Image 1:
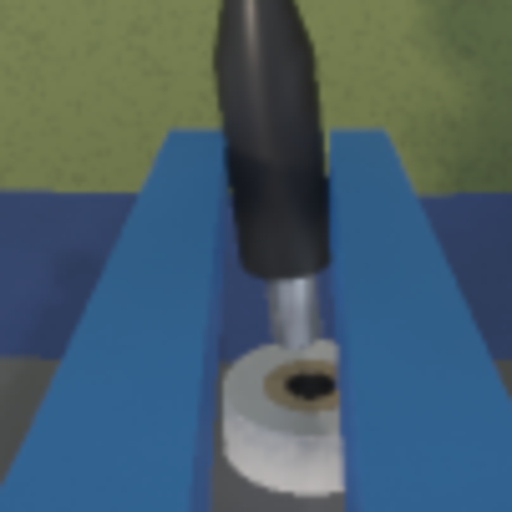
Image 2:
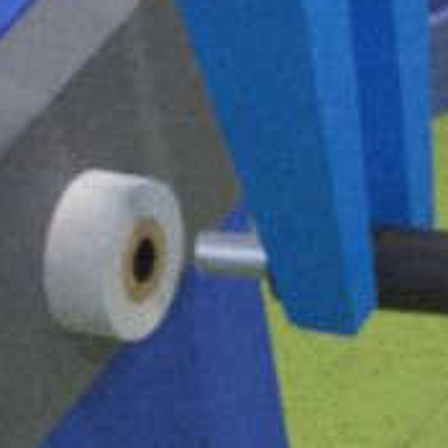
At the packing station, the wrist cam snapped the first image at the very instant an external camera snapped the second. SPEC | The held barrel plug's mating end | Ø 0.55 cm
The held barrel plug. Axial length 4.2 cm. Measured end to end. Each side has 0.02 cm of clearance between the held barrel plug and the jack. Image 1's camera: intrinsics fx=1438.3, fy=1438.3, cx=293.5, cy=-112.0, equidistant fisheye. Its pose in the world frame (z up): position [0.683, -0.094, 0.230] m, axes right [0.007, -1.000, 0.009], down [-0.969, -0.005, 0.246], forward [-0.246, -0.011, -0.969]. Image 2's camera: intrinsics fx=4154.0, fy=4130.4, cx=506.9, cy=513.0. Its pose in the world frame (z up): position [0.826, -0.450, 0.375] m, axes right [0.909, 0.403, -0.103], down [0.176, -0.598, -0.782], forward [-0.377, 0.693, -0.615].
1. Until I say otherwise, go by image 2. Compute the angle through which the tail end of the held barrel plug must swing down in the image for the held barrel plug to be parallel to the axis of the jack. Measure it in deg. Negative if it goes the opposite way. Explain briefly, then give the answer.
Leading end at [198, 251]
30 mm back along its center line: [431, 271]
If it were straight, that would be at [421, 290]
The difference has a component of 19.8 px up in the image
At about 8.37 px/mm, that's 19.8 / 8.37 = 2.4 mm
Its tail end leans asin(2.4 / 30) = 5° that way, so its leading end points down in the image
Final answer: 5
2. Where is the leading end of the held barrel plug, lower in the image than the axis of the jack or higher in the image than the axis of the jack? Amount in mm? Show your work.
Leading end at [198, 251], jack at [143, 260]
Gap along the axis ≈ 7.1 mm
Pushed straight in, it lands at [147, 242]
Its miss has a component of 18.0 px up in the image
Scale that way ≈ 8.16 px/mm
Offset = 18.0 / 8.16 = 2.2 mm
Final answer: higher, 2.2 mm
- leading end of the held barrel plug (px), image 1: [297, 341]
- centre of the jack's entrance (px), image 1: [310, 385]
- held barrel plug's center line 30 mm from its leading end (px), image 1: [268, 95]
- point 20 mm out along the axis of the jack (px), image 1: [312, 232]
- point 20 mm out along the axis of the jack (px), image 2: [289, 285]
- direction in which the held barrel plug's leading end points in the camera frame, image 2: [-0.95, -0.10, 0.31]
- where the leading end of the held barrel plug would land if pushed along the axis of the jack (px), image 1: [297, 393]
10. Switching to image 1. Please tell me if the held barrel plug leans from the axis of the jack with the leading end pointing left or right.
right
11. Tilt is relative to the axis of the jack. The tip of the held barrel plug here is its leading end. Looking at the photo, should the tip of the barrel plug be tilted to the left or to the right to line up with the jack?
To the left.
